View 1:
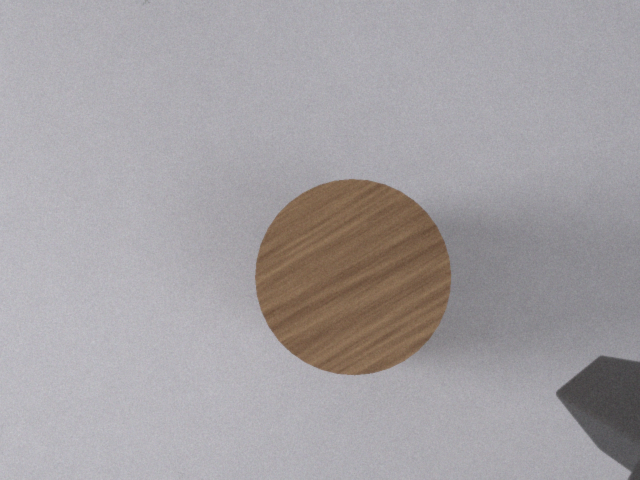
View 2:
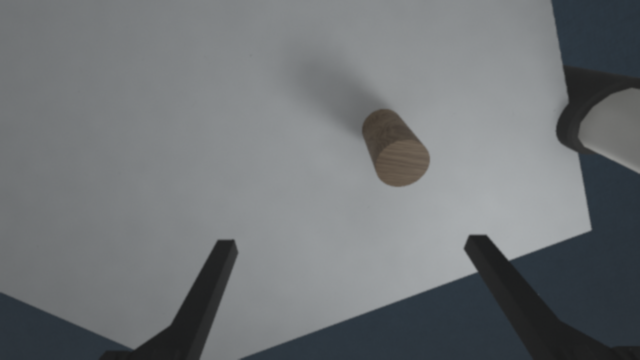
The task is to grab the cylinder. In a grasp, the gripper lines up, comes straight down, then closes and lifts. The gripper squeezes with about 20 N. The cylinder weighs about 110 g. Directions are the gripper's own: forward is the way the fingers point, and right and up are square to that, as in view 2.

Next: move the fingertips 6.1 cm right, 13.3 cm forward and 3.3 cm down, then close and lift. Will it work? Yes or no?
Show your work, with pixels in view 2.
Open fingertips: (346, 164) and (452, 161)
Their height above the table: 8.7 cm
Way in: clear.
The fingers overlap it by 0.7 cm from their tips.
Width at the pads: 4.9 cm
Once gripped, the pads press on it head-on.
Weight: about 110 g
Center of mass: (390, 144), 0.2 cm horizontally from the middle of where it's gripped
The pads can hold that.
Answer: Yes

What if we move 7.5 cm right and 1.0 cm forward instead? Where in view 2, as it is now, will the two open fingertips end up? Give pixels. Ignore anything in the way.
(400, 227) and (618, 222)
